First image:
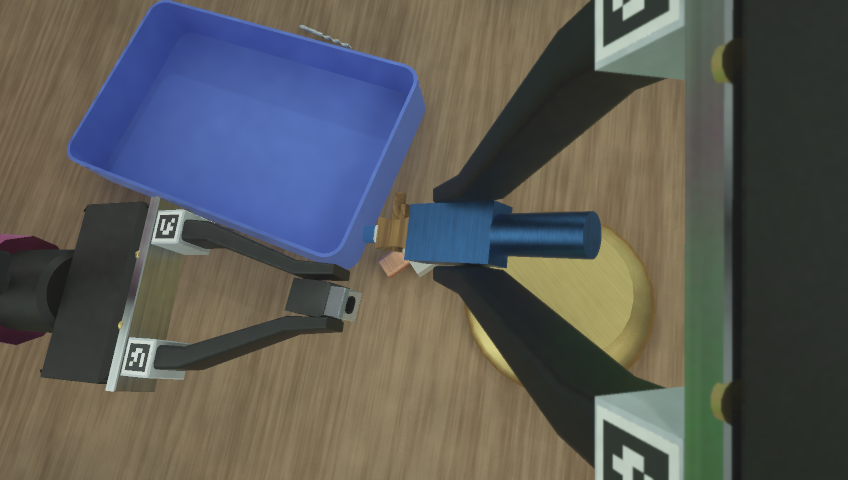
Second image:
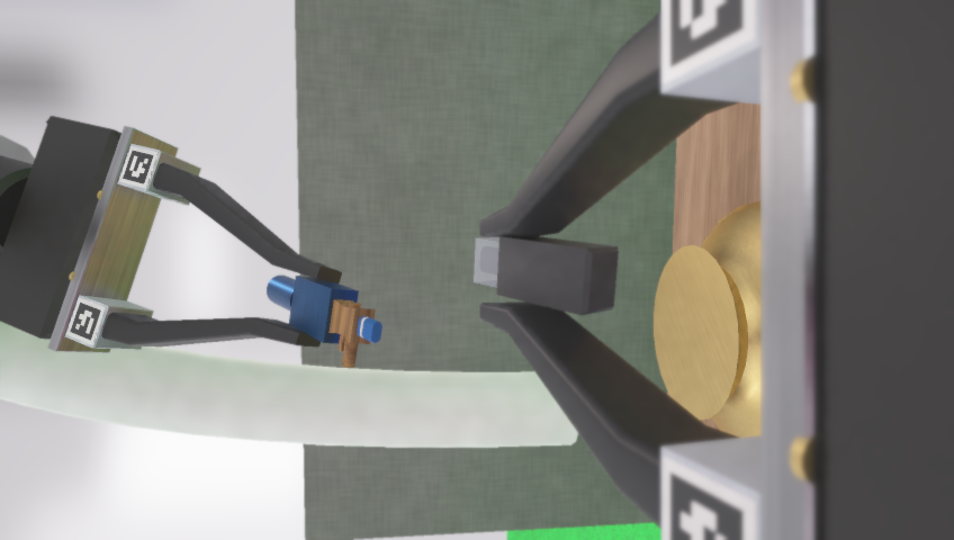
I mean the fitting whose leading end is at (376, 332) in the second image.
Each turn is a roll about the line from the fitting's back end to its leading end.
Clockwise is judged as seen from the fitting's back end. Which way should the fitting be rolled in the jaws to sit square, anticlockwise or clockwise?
Anticlockwise
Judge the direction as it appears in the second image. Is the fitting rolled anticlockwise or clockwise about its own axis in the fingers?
Anticlockwise
